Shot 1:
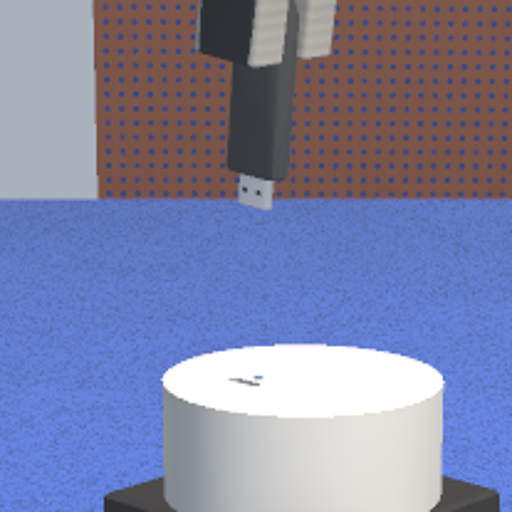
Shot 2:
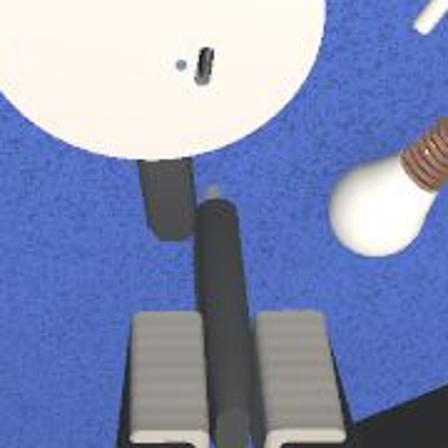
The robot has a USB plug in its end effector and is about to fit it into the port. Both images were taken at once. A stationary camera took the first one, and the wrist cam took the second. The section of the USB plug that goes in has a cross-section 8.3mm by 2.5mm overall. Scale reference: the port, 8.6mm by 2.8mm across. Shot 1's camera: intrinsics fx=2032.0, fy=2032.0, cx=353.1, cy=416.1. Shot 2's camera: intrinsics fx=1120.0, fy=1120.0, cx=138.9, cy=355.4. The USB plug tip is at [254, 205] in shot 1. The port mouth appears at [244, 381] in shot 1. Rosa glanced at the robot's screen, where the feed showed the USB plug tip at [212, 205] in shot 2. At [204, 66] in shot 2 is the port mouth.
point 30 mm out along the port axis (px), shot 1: [244, 245]
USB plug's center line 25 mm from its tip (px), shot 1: [262, 88]
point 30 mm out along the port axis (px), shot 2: [207, 181]
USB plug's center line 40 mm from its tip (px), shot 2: [228, 394]
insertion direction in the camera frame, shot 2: [0.02, -0.79, 0.62]
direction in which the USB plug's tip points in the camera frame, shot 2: [-0.01, -0.72, 0.70]
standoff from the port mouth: 3.89 cm
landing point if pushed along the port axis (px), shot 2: [207, 51]
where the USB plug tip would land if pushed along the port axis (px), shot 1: [255, 384]
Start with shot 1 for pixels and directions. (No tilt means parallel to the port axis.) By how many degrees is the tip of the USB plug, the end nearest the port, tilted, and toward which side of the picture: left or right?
4° to the left
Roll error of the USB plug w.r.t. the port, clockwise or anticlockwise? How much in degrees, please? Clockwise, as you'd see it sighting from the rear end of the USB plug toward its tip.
anticlockwise, 6°
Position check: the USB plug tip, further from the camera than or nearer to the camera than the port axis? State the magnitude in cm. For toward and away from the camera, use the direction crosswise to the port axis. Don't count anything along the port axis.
nearer, 0.24 cm
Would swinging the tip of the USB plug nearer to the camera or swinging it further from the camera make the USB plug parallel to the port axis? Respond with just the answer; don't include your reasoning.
nearer
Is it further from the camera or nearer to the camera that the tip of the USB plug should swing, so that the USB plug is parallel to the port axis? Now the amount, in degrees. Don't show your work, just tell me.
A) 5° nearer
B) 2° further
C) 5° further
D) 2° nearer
A
